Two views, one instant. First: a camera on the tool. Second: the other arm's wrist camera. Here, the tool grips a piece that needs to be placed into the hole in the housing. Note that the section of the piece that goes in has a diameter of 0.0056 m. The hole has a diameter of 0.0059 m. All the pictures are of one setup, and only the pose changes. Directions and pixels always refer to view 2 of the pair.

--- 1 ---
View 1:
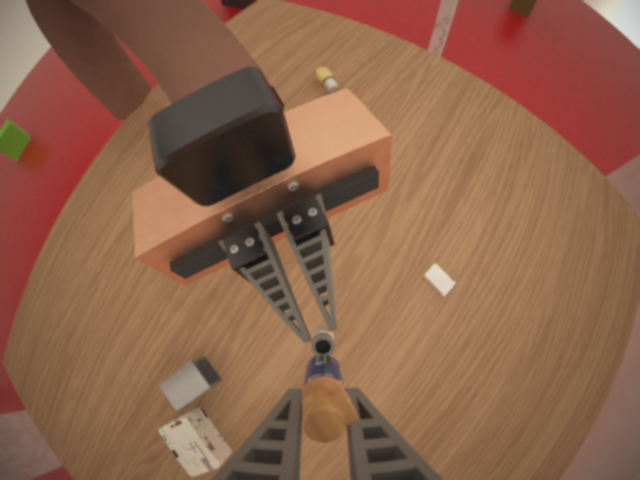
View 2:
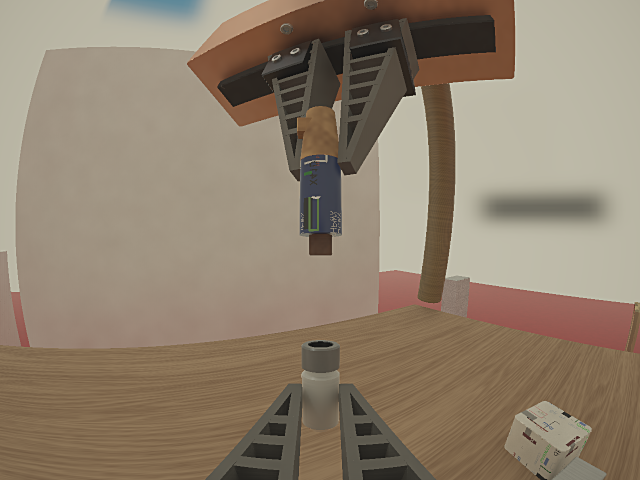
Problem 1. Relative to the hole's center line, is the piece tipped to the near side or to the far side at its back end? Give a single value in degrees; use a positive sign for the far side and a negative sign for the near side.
0
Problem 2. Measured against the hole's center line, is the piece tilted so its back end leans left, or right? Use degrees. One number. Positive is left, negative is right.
0
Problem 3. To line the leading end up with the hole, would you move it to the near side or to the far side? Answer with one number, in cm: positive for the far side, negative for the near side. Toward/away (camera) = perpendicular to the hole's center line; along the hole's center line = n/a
0.0
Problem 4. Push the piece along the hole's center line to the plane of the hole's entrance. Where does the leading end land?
x=320, y=344

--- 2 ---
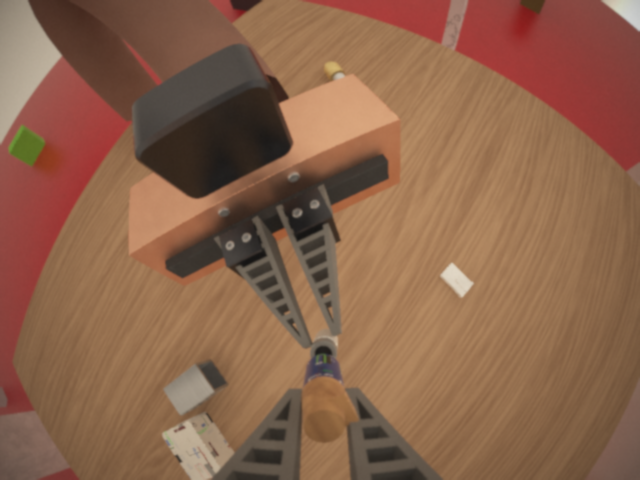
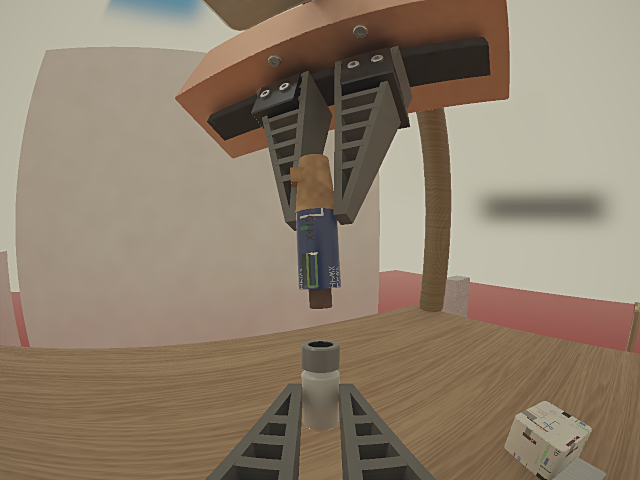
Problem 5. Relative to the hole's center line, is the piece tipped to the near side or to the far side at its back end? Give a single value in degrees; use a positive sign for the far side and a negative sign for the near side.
2
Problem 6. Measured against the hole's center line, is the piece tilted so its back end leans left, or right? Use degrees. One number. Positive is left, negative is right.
3
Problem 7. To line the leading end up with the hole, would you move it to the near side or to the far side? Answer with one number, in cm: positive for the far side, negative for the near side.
-0.1
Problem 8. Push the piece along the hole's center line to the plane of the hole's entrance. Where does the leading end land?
x=320, y=343
